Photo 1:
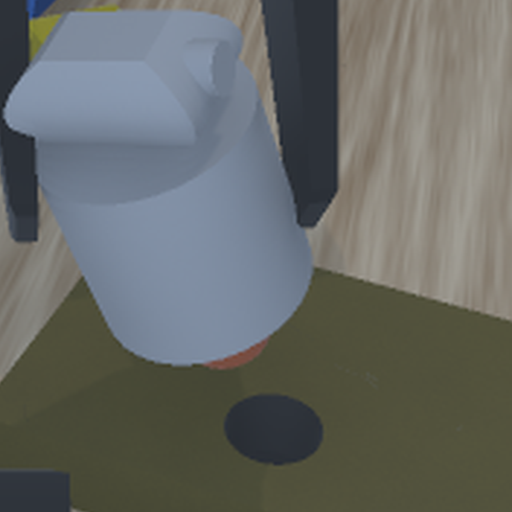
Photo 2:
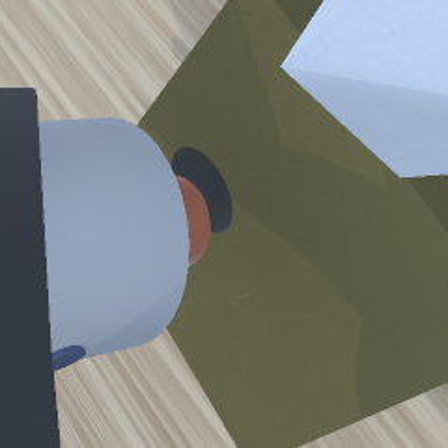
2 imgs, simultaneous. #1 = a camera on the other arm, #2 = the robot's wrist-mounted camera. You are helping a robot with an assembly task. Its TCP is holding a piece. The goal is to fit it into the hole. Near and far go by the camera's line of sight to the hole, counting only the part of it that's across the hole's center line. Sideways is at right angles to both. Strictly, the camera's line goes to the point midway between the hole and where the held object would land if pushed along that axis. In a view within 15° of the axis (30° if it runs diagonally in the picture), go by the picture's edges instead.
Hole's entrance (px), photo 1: (273, 428)
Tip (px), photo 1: (230, 336)
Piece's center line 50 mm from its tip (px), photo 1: (136, 109)
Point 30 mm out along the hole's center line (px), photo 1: (288, 288)
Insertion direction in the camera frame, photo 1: [-0.03, 0.81, 0.59]
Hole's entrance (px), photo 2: (200, 189)
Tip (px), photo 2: (180, 220)
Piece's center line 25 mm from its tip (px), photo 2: (55, 237)
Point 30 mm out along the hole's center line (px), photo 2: (64, 263)
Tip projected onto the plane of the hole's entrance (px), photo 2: (238, 188)
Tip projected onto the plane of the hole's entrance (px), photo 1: (225, 393)
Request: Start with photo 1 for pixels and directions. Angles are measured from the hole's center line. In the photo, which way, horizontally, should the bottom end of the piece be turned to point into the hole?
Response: Left
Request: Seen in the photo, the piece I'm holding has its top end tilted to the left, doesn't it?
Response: Yes
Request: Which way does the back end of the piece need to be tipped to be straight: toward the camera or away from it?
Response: The back end needs to be tipped away from the camera.
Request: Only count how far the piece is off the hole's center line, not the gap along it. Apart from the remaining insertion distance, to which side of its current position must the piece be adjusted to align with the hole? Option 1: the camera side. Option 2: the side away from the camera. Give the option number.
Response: 1
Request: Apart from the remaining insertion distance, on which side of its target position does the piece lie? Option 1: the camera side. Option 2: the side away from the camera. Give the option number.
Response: 2
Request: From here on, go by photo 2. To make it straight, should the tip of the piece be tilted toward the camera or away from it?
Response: The tip should be tilted 13° toward the camera.
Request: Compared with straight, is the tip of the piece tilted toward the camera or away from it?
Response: The tip is tilted 13° away from the camera.
